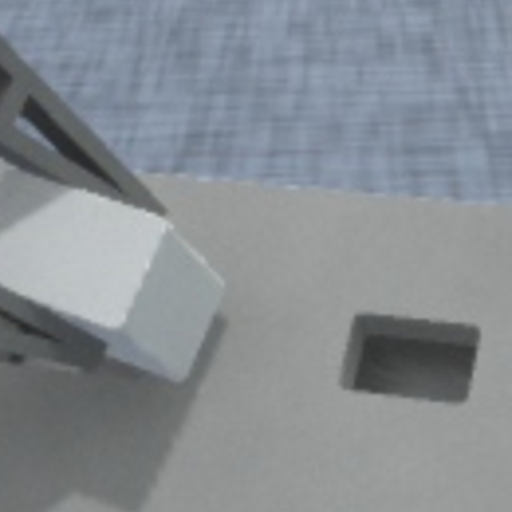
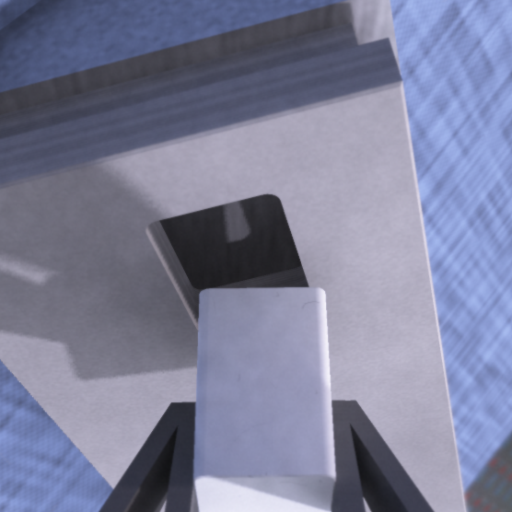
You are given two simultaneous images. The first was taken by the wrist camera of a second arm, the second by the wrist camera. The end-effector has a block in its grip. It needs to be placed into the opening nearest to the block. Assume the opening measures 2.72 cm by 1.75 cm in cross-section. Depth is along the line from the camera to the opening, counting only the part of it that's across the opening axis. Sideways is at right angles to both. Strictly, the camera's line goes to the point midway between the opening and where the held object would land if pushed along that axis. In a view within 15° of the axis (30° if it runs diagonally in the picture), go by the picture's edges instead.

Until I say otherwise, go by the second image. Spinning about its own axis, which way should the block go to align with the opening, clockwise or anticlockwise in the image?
It should go anticlockwise.

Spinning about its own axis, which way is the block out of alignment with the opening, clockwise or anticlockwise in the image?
It's out clockwise.

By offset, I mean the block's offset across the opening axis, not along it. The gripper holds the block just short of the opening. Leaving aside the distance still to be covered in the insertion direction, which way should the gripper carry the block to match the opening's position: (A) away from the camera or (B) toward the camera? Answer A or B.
B

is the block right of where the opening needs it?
yes

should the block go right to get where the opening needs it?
no

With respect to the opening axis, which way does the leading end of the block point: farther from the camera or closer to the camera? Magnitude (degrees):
closer, 1°

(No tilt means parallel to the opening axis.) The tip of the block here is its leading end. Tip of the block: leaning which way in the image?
Right
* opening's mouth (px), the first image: [78, 317]
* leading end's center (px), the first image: [130, 305]
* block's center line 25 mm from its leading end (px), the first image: [63, 248]
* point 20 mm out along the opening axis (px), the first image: [27, 259]
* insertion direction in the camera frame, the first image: [0.24, 0.38, 0.89]
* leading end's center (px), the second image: [262, 339]
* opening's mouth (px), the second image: [235, 269]
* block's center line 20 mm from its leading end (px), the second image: [264, 473]
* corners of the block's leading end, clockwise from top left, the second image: [198, 287], [325, 286], [317, 382], [209, 384]
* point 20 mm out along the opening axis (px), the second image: [254, 399]
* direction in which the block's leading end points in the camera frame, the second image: [-0.01, -0.81, 0.59]
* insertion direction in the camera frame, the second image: [-0.13, -0.78, 0.61]
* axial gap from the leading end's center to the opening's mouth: 5.2 mm
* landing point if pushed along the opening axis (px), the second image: [258, 308]
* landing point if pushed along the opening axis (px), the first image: [141, 320]

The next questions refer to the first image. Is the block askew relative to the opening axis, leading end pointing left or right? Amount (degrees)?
right, 5°

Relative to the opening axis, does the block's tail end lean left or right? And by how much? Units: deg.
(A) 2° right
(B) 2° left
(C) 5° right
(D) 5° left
D

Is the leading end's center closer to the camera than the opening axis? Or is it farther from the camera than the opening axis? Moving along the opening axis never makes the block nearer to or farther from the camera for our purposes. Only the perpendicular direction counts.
closer
